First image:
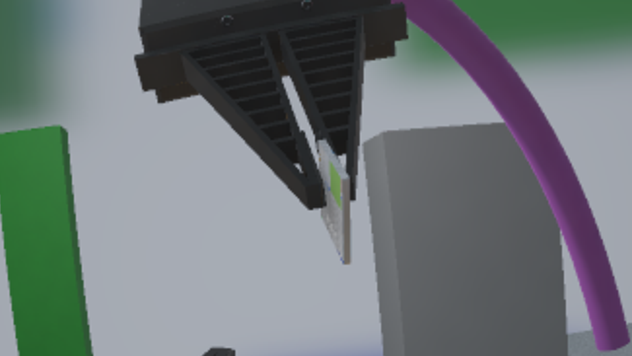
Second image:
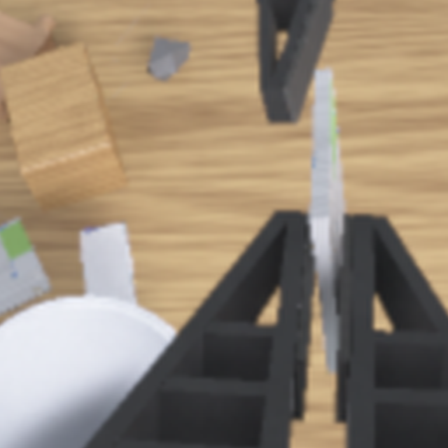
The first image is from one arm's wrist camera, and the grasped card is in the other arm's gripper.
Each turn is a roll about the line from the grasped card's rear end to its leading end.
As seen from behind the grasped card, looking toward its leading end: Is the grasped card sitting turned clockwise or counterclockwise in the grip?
counterclockwise
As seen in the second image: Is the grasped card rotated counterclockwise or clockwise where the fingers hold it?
counterclockwise
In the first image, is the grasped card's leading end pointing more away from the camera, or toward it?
toward
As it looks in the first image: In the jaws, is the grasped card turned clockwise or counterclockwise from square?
clockwise
